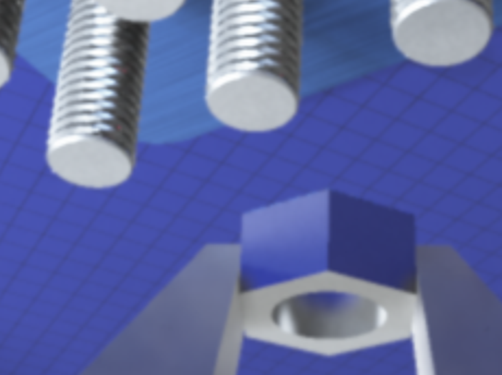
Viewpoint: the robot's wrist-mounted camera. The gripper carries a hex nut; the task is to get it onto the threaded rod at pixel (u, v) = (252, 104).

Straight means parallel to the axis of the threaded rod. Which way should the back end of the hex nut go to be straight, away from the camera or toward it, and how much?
Toward the camera, 3 degrees.
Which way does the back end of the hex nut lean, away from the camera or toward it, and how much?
Away from the camera, 3 degrees.
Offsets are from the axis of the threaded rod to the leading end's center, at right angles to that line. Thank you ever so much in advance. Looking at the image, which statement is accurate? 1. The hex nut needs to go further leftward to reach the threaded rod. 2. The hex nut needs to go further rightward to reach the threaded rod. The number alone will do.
1
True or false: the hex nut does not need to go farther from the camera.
False
